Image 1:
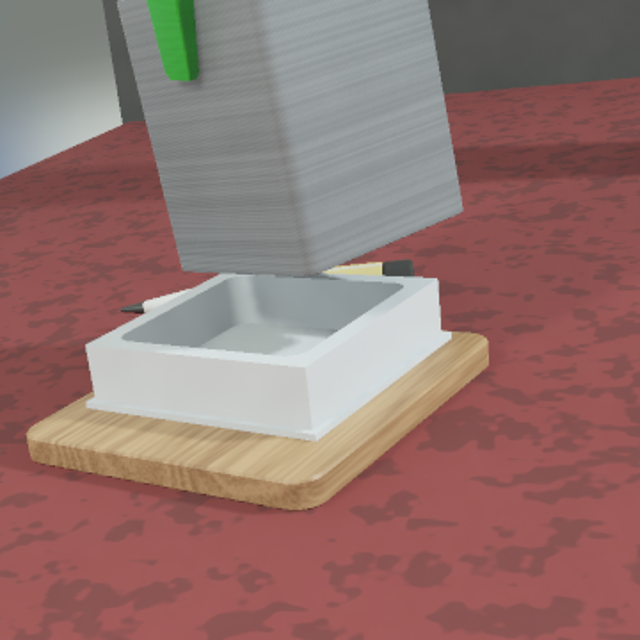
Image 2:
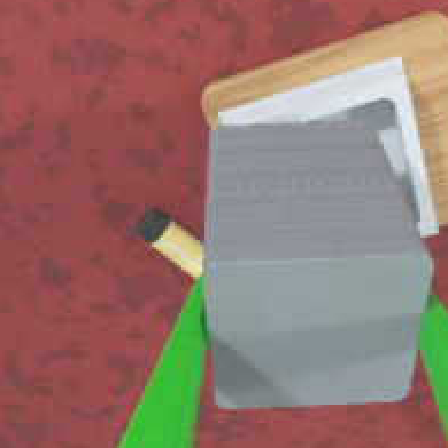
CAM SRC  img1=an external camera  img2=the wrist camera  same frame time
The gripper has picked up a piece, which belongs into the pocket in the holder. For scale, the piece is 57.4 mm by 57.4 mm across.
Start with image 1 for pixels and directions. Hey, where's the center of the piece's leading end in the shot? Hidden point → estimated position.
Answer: [319, 241]
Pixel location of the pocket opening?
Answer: [262, 311]
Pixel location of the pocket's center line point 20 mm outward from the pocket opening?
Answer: [253, 240]
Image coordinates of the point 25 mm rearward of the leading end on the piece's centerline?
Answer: [300, 151]
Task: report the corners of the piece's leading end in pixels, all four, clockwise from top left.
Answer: [176, 271], [325, 212], [470, 209], [310, 278]
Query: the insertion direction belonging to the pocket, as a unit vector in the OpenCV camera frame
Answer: [0.16, 0.92, 0.37]
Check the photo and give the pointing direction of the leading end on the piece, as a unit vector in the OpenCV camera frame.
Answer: [0.25, 0.92, 0.31]
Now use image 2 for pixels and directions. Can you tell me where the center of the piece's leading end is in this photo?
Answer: [291, 191]
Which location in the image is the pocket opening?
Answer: [335, 184]
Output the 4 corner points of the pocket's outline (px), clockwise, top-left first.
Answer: [240, 141], [393, 94], [422, 225], [285, 262]
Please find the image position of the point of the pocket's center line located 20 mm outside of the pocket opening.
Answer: [341, 209]
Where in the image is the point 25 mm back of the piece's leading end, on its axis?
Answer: [298, 232]
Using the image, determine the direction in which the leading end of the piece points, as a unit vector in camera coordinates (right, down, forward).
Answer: [-0.03, -0.59, 0.81]
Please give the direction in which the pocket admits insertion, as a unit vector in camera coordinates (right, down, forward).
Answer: [0.01, -0.51, 0.86]
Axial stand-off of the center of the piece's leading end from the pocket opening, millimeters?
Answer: 15.4 mm
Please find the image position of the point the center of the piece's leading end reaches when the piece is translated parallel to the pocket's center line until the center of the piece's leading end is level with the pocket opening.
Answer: [290, 173]
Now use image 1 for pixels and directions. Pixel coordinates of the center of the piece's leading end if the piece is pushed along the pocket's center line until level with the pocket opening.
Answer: [324, 295]
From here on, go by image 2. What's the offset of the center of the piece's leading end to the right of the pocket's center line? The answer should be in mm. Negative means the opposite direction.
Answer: -16.8
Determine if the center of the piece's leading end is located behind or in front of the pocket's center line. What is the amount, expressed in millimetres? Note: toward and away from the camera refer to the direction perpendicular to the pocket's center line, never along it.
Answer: 8.5 mm in front
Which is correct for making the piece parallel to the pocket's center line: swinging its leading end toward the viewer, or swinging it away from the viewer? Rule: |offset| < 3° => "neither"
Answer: away
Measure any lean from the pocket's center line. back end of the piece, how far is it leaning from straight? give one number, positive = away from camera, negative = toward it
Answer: +6.1°
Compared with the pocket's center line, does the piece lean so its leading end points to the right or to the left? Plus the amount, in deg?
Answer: 1.2° left
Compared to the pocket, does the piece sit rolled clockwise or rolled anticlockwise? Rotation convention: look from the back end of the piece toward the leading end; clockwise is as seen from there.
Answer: clockwise
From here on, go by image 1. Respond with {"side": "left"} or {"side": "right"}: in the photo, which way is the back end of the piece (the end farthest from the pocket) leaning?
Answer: {"side": "left"}
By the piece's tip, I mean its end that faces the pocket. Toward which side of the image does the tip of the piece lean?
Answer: Right
